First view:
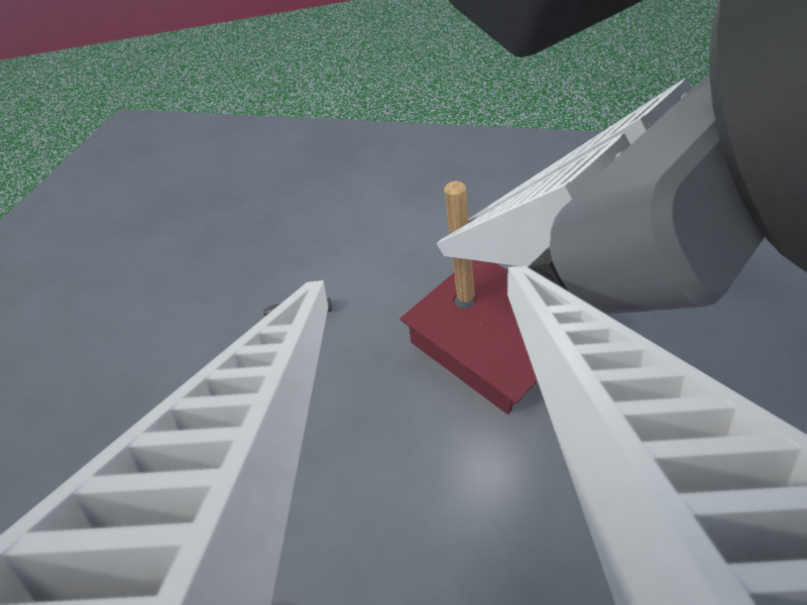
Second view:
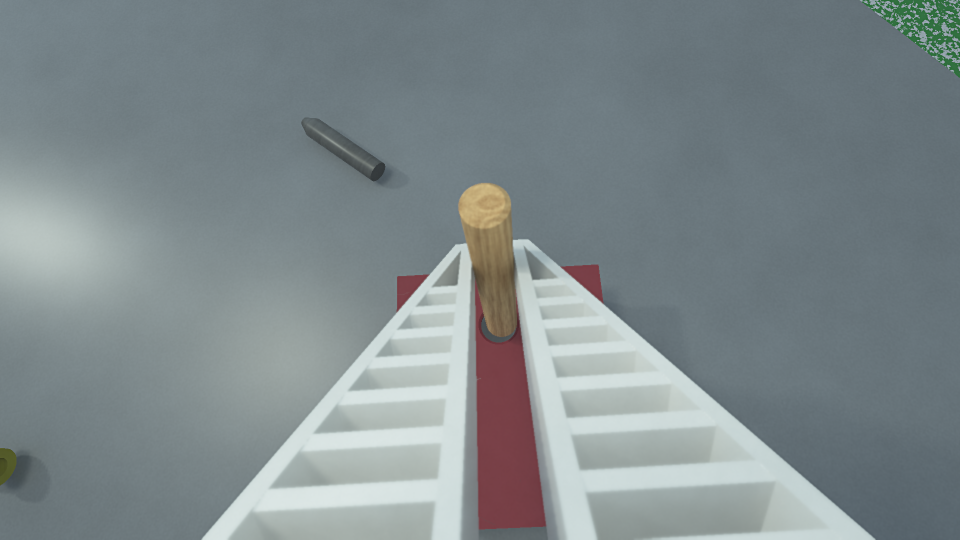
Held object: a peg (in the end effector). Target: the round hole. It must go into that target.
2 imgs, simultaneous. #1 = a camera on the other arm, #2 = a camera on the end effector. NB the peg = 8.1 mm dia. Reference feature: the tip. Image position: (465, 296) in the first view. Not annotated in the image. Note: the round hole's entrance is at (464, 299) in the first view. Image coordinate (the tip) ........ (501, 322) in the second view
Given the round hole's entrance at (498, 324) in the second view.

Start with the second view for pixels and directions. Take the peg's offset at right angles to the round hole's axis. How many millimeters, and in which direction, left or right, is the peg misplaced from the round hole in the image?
1 mm, right
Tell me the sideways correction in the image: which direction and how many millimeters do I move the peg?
Left, 1 mm
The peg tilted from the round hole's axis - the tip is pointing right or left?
Right
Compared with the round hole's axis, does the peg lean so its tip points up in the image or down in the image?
Down
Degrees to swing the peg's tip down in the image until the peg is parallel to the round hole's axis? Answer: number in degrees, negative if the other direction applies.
-6
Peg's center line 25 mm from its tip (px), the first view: (461, 256)
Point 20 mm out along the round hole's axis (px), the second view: (497, 306)
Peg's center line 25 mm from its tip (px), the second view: (496, 288)
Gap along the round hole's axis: 2 mm
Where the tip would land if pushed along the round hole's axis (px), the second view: (501, 324)
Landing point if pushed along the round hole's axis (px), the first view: (465, 298)
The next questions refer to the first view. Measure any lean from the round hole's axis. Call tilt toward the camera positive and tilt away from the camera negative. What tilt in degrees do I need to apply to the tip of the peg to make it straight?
-2°
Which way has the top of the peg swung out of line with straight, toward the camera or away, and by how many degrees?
Away from the camera, 2°
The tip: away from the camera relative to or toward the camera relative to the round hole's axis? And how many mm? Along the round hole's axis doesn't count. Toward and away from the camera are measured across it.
1 mm away
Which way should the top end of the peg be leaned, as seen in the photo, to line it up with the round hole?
Right
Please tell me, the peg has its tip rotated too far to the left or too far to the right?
Too far to the right.
